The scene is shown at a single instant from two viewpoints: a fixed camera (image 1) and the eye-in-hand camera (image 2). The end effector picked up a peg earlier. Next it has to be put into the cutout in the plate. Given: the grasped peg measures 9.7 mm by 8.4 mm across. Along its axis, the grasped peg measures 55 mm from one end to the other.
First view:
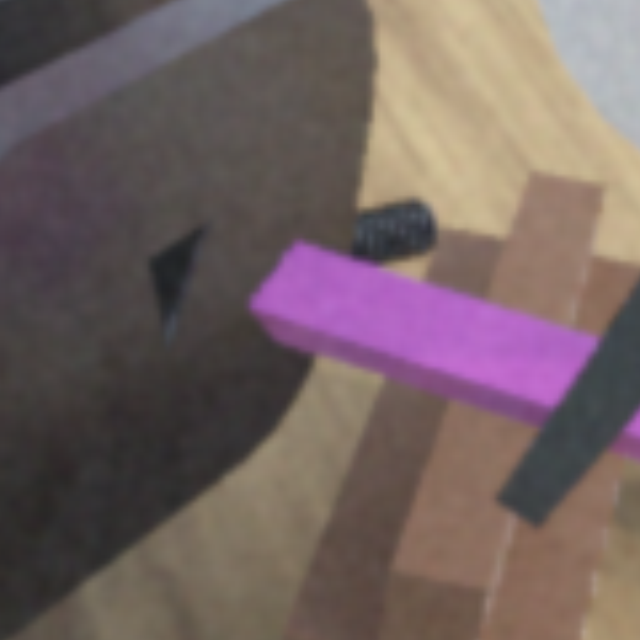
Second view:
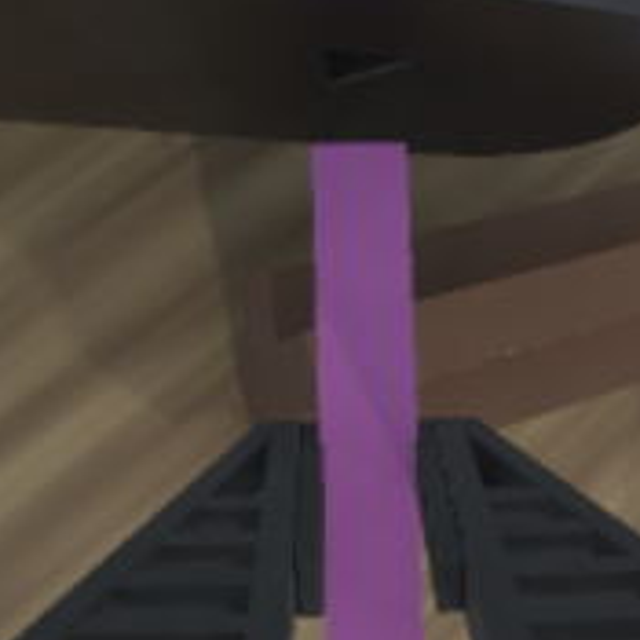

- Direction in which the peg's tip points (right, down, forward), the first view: [-0.88, -0.33, 0.35]
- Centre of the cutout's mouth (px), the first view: (177, 275)
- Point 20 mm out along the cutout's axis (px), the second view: (357, 246)
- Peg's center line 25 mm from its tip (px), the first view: (516, 376)
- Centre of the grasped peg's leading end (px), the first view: (271, 295)
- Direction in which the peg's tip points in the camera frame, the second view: [-0.03, -0.99, 0.14]
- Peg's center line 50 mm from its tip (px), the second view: (373, 631)
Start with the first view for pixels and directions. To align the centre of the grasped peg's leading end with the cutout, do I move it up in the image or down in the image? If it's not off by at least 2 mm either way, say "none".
none
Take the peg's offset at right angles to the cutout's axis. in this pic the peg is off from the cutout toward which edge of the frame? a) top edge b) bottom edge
a
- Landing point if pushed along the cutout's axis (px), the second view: (356, 63)
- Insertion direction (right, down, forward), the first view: [-0.87, -0.33, 0.36]
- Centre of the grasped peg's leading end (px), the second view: (358, 149)
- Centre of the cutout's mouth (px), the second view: (351, 66)
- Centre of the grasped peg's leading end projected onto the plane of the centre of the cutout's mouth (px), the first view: (179, 265)
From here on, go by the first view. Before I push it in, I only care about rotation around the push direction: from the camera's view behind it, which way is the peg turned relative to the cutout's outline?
Counterclockwise
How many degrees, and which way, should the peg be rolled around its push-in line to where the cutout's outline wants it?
21° clockwise.
